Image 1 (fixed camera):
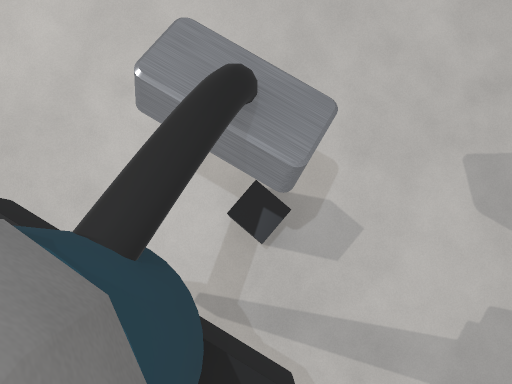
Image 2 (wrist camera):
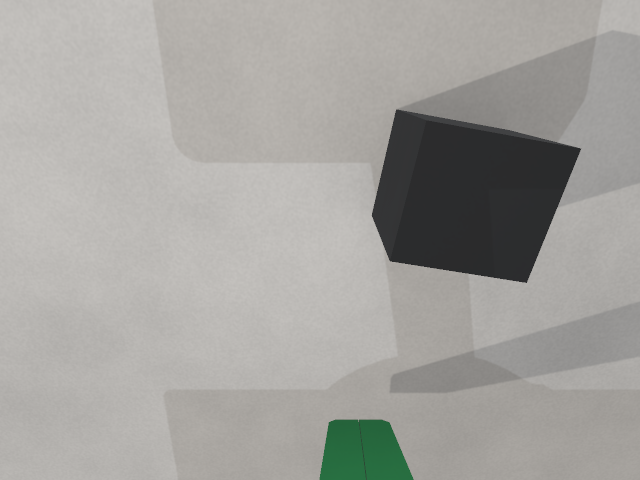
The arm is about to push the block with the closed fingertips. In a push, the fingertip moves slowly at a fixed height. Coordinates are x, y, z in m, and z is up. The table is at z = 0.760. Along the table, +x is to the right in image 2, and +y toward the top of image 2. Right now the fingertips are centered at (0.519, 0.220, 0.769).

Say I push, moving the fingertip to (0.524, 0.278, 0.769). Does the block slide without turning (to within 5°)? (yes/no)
no
